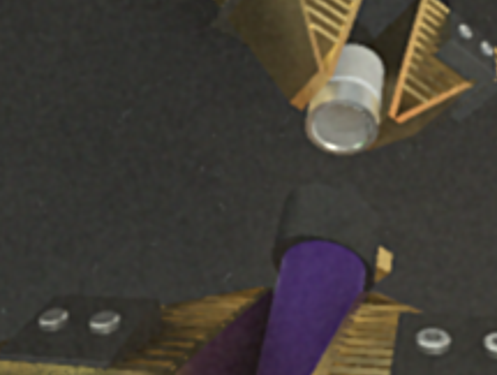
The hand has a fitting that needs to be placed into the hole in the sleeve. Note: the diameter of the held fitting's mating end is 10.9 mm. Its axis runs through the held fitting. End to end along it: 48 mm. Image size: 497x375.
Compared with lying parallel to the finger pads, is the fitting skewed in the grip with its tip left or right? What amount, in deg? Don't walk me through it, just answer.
0 degrees
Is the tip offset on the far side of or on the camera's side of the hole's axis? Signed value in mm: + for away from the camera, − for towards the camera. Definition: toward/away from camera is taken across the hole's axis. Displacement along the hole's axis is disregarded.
2.8
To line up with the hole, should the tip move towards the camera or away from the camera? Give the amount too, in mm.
towards, 2.8 mm
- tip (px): (337, 197)
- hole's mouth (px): (341, 127)
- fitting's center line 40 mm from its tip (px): (305, 366)
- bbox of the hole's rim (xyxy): [313, 105, 370, 148]
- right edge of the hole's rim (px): (369, 131)
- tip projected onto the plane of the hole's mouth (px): (345, 137)
